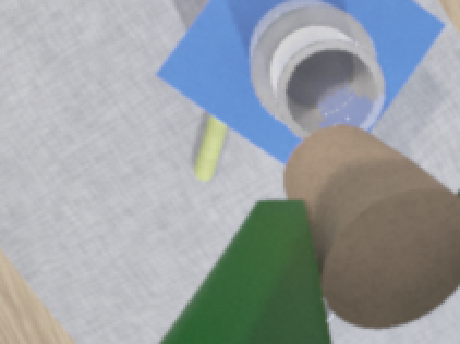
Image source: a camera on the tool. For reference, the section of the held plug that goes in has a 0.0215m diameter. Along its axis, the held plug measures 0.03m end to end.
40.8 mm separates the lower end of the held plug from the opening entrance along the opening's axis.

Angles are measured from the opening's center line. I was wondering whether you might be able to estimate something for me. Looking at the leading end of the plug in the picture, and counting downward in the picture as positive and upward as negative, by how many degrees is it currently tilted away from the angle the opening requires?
-6°

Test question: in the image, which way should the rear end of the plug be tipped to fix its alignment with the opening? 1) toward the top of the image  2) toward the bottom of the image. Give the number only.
1

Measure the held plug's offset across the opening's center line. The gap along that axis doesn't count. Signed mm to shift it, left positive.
-4.8 mm

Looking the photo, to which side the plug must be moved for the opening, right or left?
Right

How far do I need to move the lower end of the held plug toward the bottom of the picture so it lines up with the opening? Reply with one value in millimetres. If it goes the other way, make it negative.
-5.7

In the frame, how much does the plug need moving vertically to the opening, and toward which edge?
5.7 mm, toward the top edge

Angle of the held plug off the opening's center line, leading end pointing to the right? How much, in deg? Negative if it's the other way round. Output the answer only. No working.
-10

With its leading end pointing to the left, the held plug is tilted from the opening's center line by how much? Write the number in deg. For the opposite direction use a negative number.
10
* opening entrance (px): [331, 93]
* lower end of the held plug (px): [334, 173]
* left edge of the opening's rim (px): [285, 94]
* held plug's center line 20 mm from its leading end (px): [376, 227]
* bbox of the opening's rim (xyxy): [285, 48, 376, 137]
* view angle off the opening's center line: 14°
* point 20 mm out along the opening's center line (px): [344, 113]
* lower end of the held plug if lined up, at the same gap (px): [363, 141]
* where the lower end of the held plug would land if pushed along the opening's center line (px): [310, 117]
